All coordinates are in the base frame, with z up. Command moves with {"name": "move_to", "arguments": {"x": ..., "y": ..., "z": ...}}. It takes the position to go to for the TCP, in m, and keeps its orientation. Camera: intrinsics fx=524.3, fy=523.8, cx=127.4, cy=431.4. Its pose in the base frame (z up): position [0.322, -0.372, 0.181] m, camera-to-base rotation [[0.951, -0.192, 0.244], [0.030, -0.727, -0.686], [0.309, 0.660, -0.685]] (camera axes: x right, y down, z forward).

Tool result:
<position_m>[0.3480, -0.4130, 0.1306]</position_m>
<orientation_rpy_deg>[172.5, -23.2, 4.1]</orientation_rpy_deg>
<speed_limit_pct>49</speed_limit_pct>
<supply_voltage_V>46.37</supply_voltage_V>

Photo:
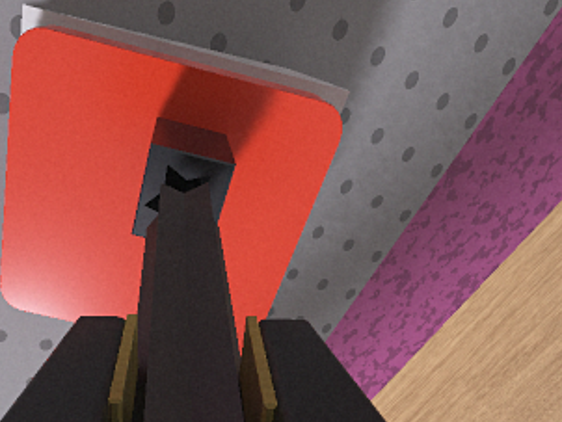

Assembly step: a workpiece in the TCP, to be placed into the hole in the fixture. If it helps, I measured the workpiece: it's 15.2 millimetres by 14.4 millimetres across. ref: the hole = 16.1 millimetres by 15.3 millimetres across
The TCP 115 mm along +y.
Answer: {"name": "move_to", "arguments": {"x": 0.3480, "y": -0.2980, "z": 0.1306}}

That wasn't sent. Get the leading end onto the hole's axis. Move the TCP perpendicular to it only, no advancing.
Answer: {"name": "move_to", "arguments": {"x": 0.3476, "y": -0.4137, "z": 0.1305}}
